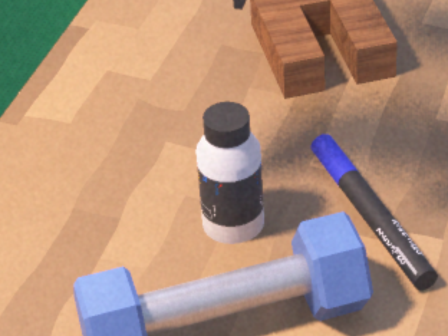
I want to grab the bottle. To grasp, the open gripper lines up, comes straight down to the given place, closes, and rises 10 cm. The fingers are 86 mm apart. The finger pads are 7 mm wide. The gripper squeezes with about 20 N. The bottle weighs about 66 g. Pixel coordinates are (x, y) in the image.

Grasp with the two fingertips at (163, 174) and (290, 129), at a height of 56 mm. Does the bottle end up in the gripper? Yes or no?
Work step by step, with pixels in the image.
Way in: clear.
The fingers overlap it by 32 mm from their tips.
Width at the pads: 38 mm
Once gripped, the pads press on it head-on.
Weight: about 66 g
Center of mass: (230, 176), 5 mm horizontally from the middle of where it's gripped
The pads can hold that.
Answer: Yes
